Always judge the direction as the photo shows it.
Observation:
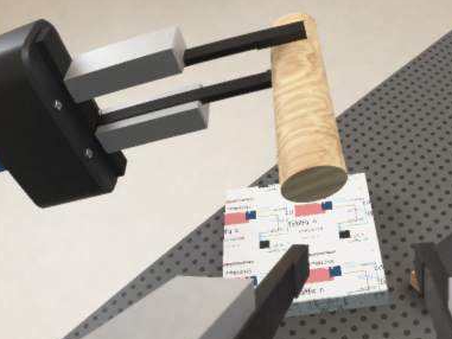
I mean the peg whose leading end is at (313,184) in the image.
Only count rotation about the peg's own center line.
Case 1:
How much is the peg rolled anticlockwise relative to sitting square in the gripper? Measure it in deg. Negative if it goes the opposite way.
+10

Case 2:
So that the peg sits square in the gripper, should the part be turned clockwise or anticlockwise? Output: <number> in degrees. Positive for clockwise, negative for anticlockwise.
+10
